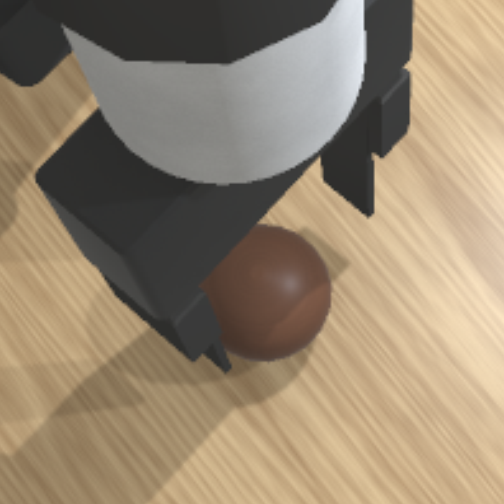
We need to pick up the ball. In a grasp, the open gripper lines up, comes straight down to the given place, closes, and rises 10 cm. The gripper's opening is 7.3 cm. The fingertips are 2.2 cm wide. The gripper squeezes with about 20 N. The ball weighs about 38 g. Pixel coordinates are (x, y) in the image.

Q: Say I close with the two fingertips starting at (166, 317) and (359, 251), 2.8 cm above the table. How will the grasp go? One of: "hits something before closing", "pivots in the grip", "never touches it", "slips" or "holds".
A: holds
